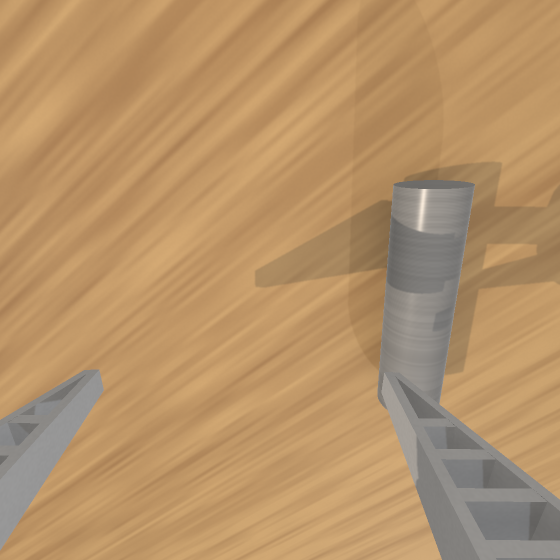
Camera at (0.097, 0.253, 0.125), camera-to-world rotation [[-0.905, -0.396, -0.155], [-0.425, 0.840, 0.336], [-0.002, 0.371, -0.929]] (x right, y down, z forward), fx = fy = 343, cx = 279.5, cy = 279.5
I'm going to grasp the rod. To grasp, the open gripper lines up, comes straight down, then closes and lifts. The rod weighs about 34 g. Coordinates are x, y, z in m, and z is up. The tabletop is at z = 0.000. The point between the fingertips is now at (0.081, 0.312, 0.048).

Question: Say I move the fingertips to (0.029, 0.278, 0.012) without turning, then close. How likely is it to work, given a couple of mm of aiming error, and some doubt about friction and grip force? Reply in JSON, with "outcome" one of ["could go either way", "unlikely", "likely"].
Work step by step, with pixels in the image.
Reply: Open fingertips: (317, 296) and (530, 298)
Their height above the table: 0.012 m
Way in: clear.
The fingers overlap it by 0.012 m from their tips.
Width at the pads: 0.023 m
Once gripped, the pads press on it about 5° from head-on.
Weight: about 34 g
Center of mass: (418, 304), 0.003 m horizontally from the middle of where it's gripped
The pads can hold that.
Answer: {"outcome": "likely"}

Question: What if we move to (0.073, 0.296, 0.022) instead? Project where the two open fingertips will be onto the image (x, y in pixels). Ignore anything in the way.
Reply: (176, 300) and (408, 302)
